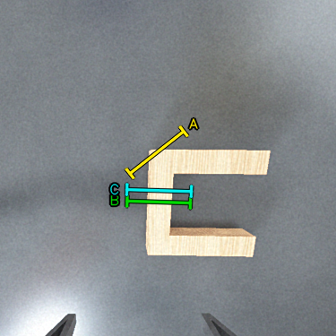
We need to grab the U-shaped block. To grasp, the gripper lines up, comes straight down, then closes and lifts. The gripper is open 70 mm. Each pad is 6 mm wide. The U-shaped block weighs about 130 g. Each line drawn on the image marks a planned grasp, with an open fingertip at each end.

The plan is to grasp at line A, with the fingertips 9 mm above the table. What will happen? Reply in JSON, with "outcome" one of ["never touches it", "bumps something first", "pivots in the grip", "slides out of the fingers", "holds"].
{"outcome": "slides out of the fingers"}
